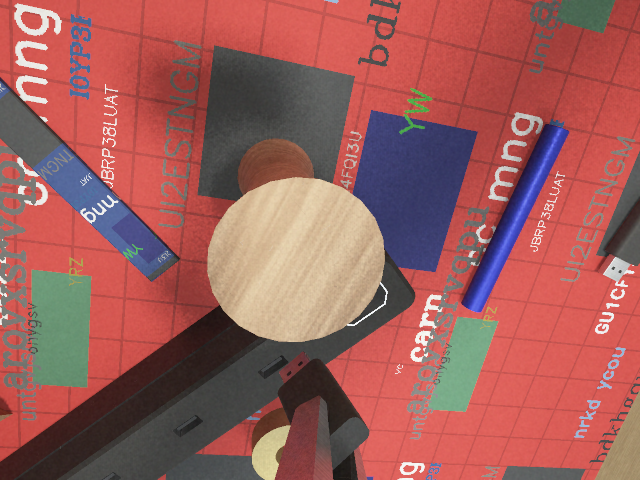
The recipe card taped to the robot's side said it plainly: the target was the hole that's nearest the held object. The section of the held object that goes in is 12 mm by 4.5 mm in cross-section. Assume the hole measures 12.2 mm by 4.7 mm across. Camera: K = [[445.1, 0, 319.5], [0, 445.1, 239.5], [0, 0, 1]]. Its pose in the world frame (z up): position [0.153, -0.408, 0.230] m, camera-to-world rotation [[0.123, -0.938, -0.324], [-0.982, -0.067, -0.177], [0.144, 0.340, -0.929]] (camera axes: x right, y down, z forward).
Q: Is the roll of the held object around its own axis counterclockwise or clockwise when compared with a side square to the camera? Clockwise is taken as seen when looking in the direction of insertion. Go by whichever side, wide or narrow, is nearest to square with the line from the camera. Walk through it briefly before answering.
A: Across its leading end, its midline runs from (281, 375) to (306, 354)
Square to the camera, that would run from (280, 373) to (308, 356)
So it's rolled about 12° counterclockwise
Answer: Counterclockwise
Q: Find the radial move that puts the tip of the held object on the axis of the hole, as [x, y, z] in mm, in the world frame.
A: [-8.3, 6.7, 0.0]
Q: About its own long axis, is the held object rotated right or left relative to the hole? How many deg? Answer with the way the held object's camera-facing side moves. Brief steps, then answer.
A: Across its leading end, its midline runs from (281, 375) to (306, 354)
Matched to the hole, that would run from (281, 375) to (306, 354)
So it's rolled about 0°
Answer: 0°
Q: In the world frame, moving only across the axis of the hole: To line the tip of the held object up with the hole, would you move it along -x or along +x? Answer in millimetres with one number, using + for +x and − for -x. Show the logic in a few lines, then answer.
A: Move right ≈ -8.1 mm, along [0.19, -0.98, 0.00]
Move to the far side ≈ 6.9 mm, along [-0.98, -0.19, 0.00]
x: -8.1 × 0.19 + 6.9 × -0.98 = -8.3 mm
Answer: -8.3
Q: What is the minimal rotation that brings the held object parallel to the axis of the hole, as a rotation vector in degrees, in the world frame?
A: [-9, -8, 0]
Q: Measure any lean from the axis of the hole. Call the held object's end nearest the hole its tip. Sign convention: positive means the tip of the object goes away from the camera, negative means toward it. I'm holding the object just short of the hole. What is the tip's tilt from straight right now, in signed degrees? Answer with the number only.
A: 6
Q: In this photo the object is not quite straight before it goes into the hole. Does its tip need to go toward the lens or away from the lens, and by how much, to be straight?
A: Toward the lens, 6°
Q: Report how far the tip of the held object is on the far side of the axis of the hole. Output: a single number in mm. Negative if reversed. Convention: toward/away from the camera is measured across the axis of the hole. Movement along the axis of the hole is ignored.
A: -6.9
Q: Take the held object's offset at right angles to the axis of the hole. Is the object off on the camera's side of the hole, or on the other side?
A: the camera's side
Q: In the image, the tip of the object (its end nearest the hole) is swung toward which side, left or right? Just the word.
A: left
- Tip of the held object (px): (294, 365)
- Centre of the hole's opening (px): (273, 367)
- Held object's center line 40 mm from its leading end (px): (330, 431)
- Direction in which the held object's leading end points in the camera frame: [-0.31, -0.22, 0.92]
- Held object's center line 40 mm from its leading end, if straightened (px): (306, 447)
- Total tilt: 12°
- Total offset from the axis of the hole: 10.7 mm
